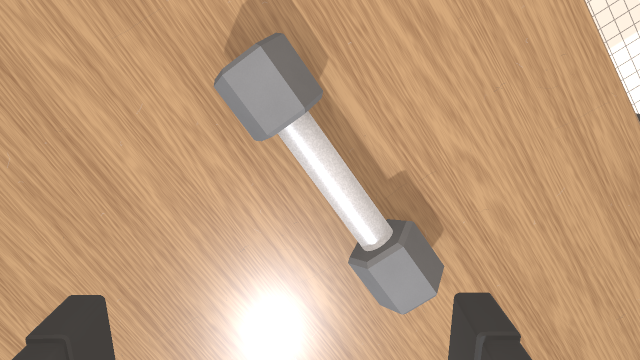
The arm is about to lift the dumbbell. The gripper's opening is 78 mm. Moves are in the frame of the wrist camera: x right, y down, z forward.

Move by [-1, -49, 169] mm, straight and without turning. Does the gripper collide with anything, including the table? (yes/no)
no
